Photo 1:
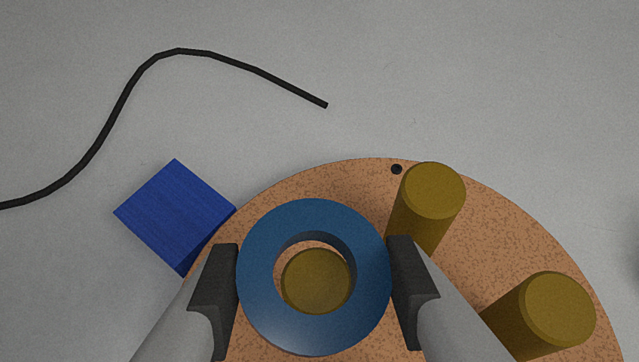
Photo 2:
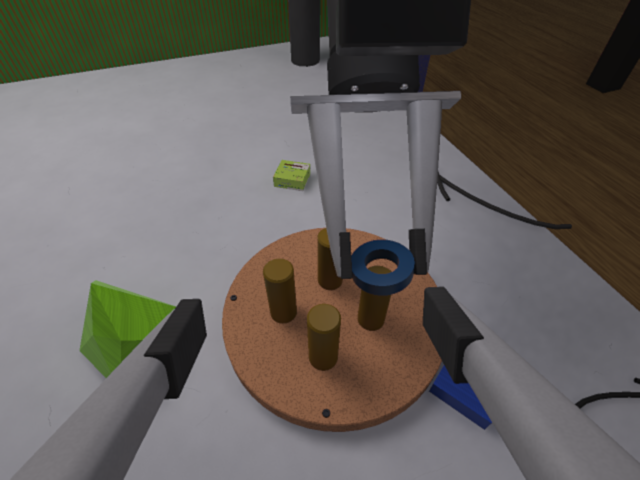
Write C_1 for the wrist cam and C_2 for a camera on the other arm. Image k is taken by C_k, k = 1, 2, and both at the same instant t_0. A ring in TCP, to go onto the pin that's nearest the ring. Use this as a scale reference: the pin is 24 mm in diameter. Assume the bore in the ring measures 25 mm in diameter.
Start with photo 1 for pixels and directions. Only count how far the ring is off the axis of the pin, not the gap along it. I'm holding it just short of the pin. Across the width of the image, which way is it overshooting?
To the left.
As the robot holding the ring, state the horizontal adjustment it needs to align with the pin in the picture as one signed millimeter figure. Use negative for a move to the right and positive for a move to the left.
-1 mm
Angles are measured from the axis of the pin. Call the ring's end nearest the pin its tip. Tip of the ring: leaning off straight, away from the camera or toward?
Away
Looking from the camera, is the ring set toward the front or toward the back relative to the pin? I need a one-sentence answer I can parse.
It is set toward the front.
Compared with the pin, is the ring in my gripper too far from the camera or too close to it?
It's too close to the camera.
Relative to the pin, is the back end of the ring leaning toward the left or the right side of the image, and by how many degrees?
Toward the right side, 7 degrees
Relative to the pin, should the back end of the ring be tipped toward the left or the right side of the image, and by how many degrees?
Toward the left side, 7 degrees
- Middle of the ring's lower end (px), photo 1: [311, 278]
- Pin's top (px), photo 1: [316, 280]
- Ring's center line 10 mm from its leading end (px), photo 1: [315, 271]
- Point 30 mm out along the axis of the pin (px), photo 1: [315, 248]
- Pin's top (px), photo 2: [379, 276]
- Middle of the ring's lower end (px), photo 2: [381, 271]
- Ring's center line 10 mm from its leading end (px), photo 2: [381, 262]
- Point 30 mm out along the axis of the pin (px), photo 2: [384, 250]
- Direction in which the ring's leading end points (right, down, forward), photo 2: [0.12, 0.72, 0.68]
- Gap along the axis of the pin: 5 mm
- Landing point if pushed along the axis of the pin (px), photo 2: [380, 275]
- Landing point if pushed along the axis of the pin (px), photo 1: [312, 283]
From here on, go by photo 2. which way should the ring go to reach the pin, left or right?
left
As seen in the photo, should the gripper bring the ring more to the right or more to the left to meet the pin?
It should bring it more to the left.
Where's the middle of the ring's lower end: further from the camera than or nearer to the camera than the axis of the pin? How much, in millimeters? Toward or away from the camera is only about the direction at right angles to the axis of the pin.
1 mm further
